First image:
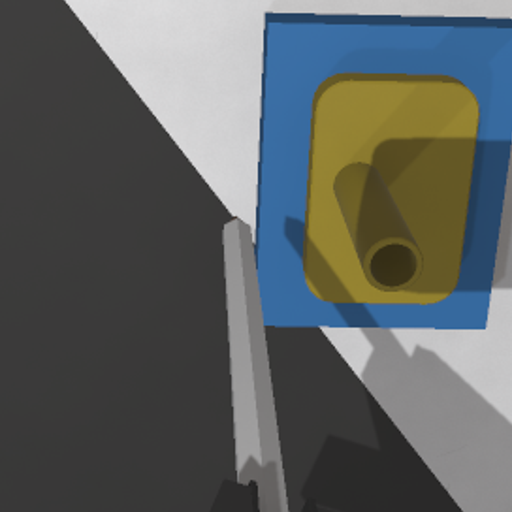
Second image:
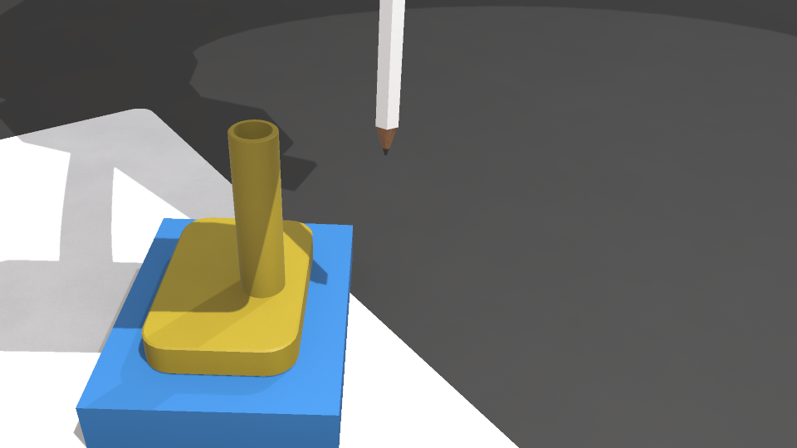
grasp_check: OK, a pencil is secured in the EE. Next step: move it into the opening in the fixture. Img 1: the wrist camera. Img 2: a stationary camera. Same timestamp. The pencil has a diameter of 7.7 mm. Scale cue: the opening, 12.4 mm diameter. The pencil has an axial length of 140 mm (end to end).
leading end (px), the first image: x=235, y=217
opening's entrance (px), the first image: x=393, y=265
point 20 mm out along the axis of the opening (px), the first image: x=408, y=299
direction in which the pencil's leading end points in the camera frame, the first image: [-0.01, -0.35, 0.94]
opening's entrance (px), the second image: x=253, y=130
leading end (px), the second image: x=385, y=154
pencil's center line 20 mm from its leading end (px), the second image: x=388, y=93
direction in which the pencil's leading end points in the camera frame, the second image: [-0.05, 0.83, 0.56]
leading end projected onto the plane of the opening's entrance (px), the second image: x=385, y=155
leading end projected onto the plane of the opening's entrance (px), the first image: x=235, y=217

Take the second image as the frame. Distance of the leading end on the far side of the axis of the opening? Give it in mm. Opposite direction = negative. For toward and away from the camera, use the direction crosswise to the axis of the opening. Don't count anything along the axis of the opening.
-16

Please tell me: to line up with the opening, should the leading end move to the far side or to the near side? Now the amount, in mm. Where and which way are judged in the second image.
16 mm to the far side

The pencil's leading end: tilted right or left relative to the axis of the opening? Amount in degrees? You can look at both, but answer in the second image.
0°

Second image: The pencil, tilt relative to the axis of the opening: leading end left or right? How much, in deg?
0°

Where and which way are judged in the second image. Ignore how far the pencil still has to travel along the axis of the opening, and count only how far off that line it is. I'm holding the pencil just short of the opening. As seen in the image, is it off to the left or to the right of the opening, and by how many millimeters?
To the right, 41 mm
